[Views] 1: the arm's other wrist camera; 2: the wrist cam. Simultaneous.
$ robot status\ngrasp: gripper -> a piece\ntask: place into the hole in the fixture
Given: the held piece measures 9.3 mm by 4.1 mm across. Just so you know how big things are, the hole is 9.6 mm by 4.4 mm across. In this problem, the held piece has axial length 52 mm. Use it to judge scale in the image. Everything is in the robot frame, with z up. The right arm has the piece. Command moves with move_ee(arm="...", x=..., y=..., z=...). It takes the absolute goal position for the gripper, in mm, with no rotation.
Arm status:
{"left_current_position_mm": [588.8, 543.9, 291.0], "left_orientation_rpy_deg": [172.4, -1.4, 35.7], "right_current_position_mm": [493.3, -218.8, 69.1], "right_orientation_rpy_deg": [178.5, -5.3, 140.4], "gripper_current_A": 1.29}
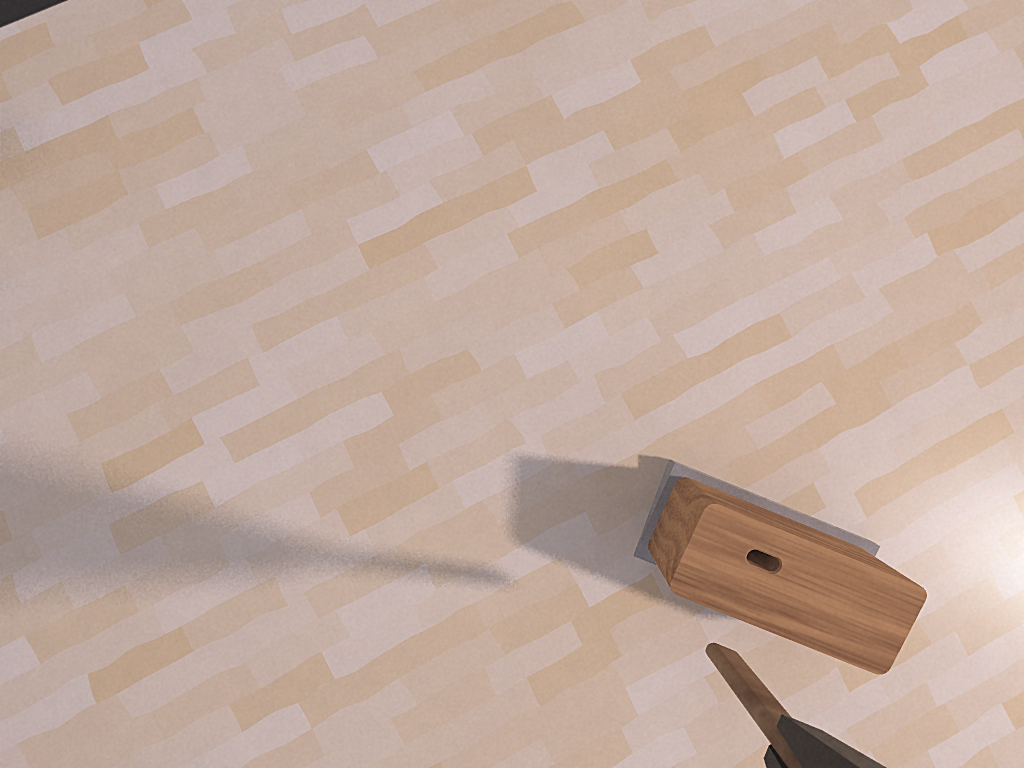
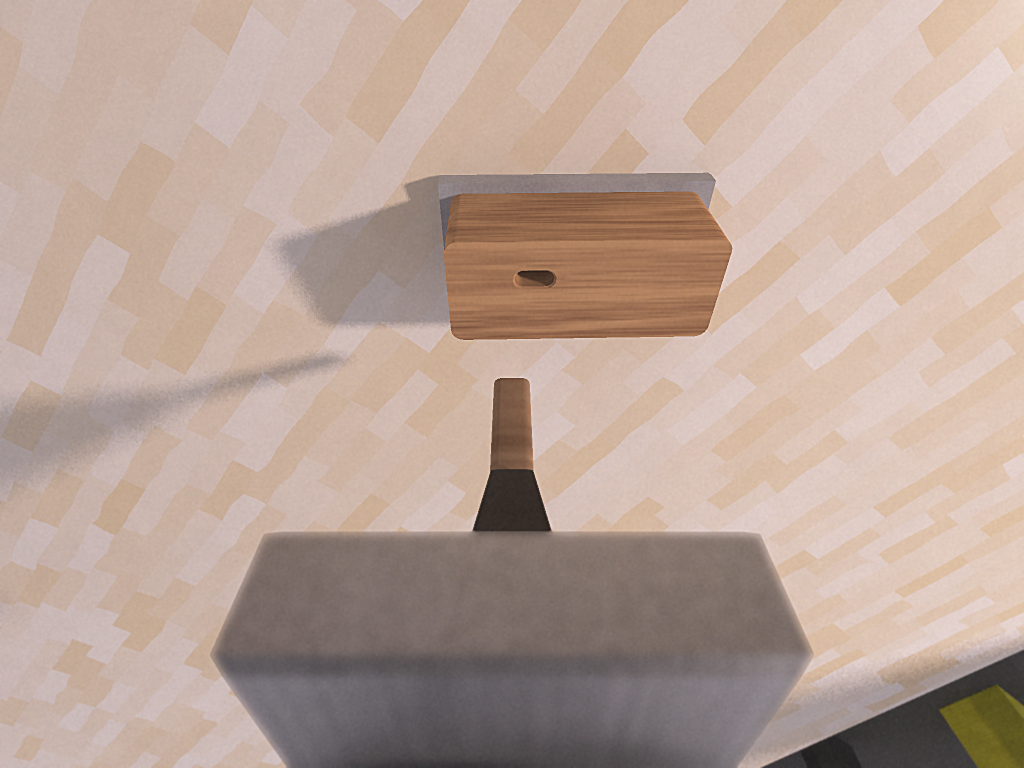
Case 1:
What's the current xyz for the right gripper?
[493.3, -218.8, 69.1]

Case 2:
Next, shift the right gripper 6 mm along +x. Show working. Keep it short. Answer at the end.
Now at [493.3, -218.8, 69.1]
Move by [6.0, 0.0, 0.0]
x: 493.3 + 6.0 = 499.3
y: -218.8 + 0.0 = -218.8
z: 69.1 + 0.0 = 69.1
=> move_ee(arm="right", x=499.3, y=-218.8, z=69.1)
